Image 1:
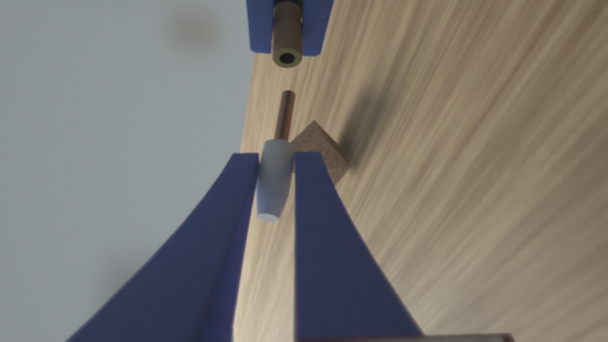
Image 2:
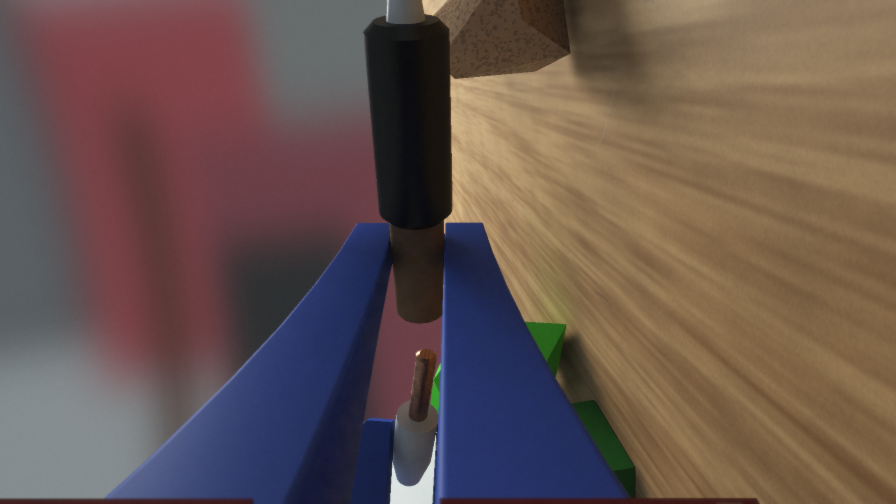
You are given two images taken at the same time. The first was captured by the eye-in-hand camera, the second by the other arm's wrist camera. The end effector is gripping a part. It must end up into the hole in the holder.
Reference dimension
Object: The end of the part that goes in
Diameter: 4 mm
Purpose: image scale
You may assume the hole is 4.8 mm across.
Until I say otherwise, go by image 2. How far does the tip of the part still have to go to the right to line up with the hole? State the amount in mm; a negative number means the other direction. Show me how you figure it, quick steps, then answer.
Leading end at (426, 354), hole at (421, 308)
Gap along the axis ≈ 11.9 mm
Pushed straight in, it lands at (424, 304)
Its miss has a component of 3.3 px to the right
Scale that way ≈ 5.5 px/mm
Offset = 3.3 / 5.5 = 0.6 mm
Answer: -0.6

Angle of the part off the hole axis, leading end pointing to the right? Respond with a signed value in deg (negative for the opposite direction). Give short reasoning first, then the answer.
Leading end at (426, 354)
30 mm back along its center line: (412, 452)
If it were straight, that would be at (432, 458)
The difference has a component of 19.7 px to the left
At about 4.57 px/mm, that's 19.7 / 4.57 = 4.3 mm
Its rear end leans asin(4.3 / 30) = 8° that way, so its leading end points to the right
Answer: 8

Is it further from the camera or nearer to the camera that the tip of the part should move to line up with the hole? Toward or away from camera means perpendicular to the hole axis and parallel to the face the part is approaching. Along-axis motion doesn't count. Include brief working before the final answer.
Image 2: leading end at (426, 354), hole at (421, 308)
Image 1: leading end at (289, 92), hole at (287, 58)
Let g be the gap along the axis, d the offset away from image 2's camera, and s the offset to the right in image 2
s ≈ 0.6 mm
In image 2 it looks 8.8 mm out along the axis: 0.8 g - 0.6 d = 8.8
In image 1 it looks 9.6 mm out along the axis: 0.74 g + 0.67 d + 0.1 s = 9.6
Solving: g = 11.9 mm, d = 1.1 mm
Answer: nearer

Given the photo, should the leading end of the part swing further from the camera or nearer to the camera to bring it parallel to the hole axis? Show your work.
Leading end at (426, 354)
30 mm back along its center line: (412, 452)
If it were straight, that would be at (432, 458)
The difference has a component of 6.6 px further from the camera
At about 3.67 px/mm, that's 6.6 / 3.67 = 1.8 mm
Its rear end leans asin(1.8 / 30) = 3° that way, so its leading end points nearer to the camera
Answer: further
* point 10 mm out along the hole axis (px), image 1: (287, 84)
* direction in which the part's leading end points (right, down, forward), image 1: [0.13, -0.90, 0.42]
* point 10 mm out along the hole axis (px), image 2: (423, 350)
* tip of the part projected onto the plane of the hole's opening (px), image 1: (288, 61)
